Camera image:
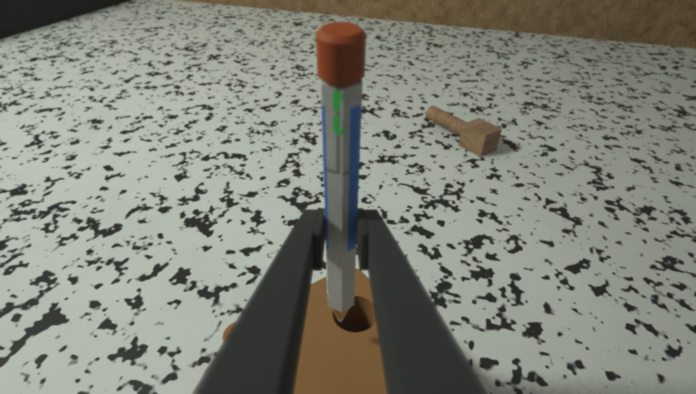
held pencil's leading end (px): (340, 320)
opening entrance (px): (354, 313)
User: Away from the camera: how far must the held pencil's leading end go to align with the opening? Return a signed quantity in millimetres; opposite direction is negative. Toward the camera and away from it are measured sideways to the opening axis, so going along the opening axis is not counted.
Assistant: 11.9
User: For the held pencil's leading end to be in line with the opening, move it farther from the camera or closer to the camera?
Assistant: farther
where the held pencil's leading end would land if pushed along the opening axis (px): (340, 339)
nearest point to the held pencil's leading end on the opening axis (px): (355, 294)
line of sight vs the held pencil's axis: 32 degrees
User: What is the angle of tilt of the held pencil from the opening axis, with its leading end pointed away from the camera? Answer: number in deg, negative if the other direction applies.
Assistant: 5
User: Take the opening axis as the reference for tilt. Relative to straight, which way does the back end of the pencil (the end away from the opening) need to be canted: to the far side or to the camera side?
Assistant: Far side
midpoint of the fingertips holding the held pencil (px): (340, 223)
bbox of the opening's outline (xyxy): [332, 295, 377, 332]
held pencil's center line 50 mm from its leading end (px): (340, 219)
